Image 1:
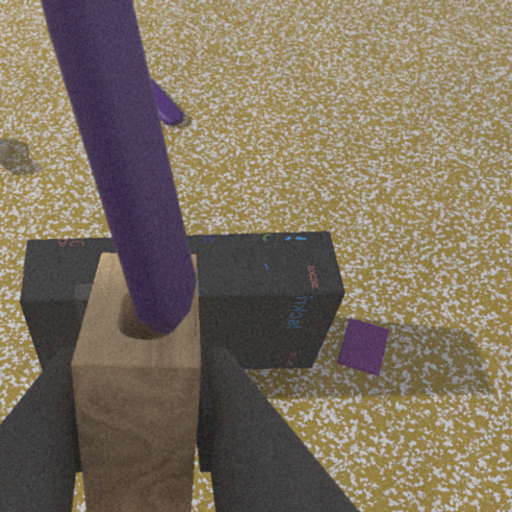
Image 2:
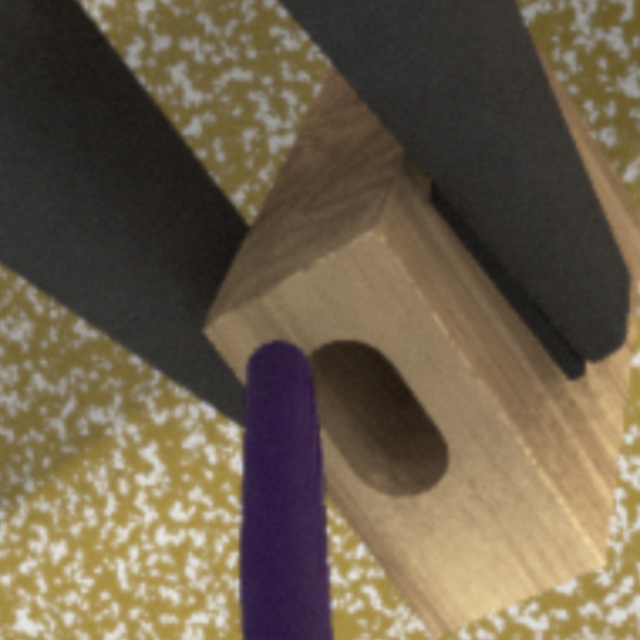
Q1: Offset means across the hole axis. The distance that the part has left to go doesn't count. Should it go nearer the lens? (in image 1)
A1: No

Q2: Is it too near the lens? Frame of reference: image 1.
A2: Yes

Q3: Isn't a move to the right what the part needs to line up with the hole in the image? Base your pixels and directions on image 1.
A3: No

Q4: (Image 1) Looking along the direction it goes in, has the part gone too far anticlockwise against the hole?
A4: No

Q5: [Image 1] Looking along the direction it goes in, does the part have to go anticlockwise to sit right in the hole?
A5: Yes

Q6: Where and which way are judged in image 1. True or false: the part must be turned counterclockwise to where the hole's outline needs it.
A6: True

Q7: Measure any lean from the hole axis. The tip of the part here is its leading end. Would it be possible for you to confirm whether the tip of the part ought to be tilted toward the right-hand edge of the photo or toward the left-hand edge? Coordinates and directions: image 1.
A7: It ought to be tilted toward the left-hand edge.
